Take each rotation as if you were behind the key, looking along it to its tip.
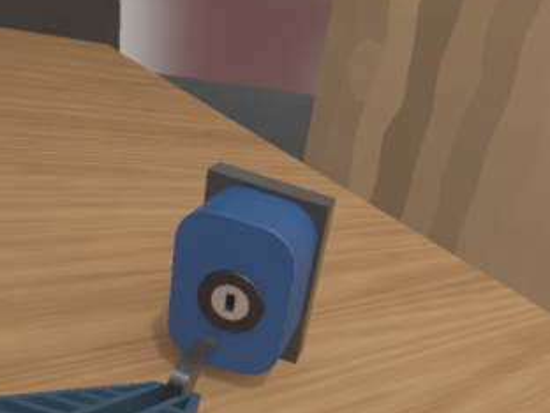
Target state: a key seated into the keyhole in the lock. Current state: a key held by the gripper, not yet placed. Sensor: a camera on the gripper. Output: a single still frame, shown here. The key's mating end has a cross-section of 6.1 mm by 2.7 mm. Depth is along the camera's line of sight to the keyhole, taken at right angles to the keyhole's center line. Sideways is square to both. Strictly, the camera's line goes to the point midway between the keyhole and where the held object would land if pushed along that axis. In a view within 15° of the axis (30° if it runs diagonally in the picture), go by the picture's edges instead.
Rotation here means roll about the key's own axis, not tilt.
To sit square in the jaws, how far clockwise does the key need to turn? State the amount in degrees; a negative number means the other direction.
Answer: -11.5
